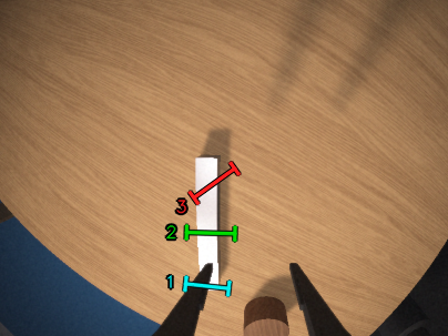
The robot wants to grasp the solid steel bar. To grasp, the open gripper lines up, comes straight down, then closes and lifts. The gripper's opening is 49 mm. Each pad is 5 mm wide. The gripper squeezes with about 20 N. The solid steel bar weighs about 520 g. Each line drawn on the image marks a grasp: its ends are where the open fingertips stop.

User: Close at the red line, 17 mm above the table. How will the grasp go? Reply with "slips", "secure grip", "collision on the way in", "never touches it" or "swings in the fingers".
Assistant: swings in the fingers
